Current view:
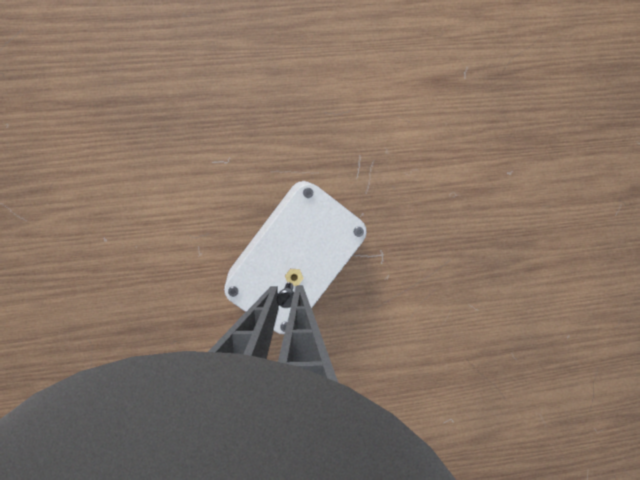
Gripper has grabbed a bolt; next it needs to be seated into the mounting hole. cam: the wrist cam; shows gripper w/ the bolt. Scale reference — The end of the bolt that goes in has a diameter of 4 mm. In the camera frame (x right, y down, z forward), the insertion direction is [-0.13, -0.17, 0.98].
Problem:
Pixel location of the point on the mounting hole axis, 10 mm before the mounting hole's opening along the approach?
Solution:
x=295, y=282

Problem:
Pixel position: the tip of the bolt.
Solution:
x=289, y=286

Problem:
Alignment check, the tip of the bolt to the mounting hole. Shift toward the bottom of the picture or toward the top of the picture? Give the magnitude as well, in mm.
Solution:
down, 5.9 mm

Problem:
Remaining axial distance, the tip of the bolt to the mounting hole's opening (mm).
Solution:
37.5 mm

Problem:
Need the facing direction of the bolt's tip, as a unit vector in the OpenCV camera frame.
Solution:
[0.01, -0.20, 0.98]

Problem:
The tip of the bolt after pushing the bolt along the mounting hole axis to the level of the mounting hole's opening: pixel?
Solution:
x=284, y=266

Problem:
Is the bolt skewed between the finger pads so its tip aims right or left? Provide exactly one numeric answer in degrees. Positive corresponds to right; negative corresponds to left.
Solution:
0.0

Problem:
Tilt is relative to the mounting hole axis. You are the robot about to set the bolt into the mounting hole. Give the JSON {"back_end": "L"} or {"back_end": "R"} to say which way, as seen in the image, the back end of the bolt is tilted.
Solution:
{"back_end": "L"}

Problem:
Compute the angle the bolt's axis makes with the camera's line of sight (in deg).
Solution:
17.6°

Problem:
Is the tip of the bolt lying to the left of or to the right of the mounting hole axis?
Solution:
left

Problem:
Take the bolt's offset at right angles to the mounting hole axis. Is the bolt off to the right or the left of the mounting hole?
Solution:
It's off to the left.

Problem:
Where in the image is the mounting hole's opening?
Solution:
x=294, y=277
